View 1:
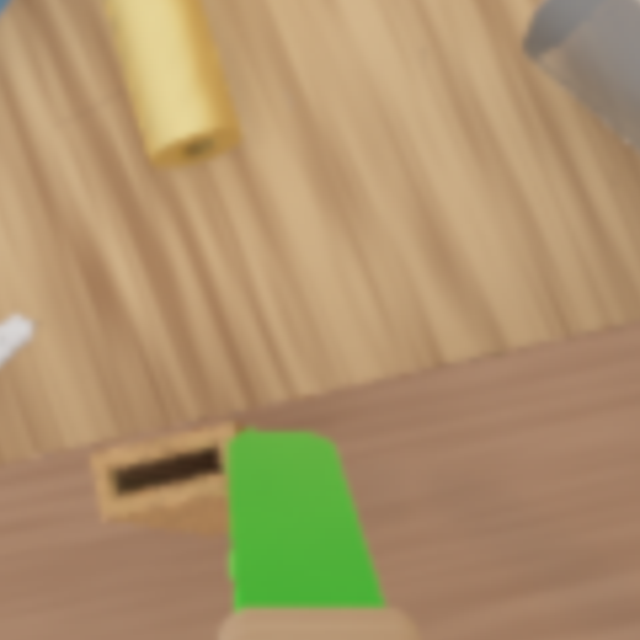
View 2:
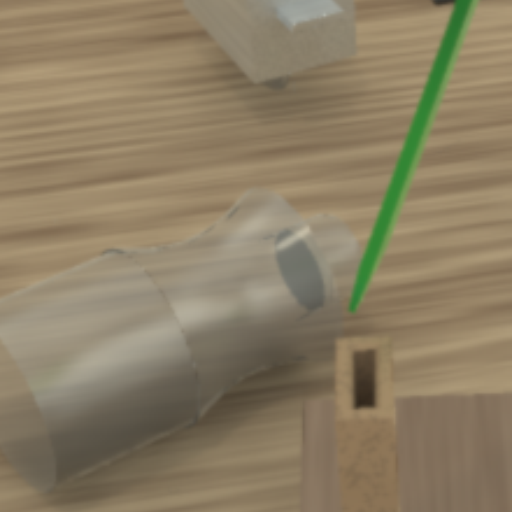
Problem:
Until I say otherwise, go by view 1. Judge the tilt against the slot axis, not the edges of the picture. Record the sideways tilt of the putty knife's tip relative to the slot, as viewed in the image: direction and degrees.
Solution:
Left, 13°
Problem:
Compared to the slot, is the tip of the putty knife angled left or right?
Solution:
Left.
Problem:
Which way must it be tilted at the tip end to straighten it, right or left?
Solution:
right
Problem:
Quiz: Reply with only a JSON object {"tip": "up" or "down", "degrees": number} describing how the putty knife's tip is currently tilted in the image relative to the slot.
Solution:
{"tip": "up", "degrees": 18}
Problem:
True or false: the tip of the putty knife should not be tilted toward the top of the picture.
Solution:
True
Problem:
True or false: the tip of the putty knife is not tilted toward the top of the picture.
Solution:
False
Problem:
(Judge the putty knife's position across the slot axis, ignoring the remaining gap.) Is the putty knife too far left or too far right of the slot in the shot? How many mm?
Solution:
Right, 14 mm
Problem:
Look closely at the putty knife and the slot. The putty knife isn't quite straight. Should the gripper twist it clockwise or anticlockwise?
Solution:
anticlockwise
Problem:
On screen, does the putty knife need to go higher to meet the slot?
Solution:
No
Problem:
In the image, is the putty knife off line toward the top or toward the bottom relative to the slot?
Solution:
Toward the top
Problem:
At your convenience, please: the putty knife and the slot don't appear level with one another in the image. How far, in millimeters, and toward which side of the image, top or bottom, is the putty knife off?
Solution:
Toward the top, 4 mm
